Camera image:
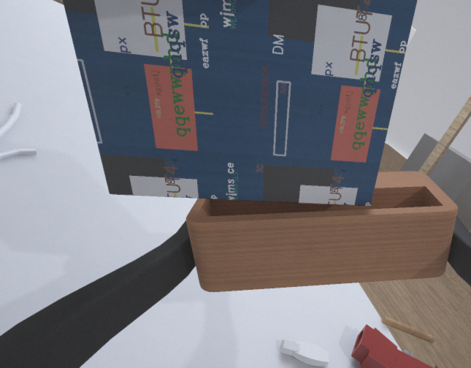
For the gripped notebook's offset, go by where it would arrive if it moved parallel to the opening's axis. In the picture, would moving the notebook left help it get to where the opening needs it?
No
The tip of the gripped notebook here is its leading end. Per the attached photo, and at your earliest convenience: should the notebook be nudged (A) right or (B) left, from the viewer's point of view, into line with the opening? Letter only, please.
A
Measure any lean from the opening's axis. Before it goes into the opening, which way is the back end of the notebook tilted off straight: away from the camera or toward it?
The back end is tilted 4.9° toward the camera.
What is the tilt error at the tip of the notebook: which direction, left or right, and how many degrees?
Left, 6.3°
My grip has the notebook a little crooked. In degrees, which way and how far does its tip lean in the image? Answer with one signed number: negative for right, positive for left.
6.3°
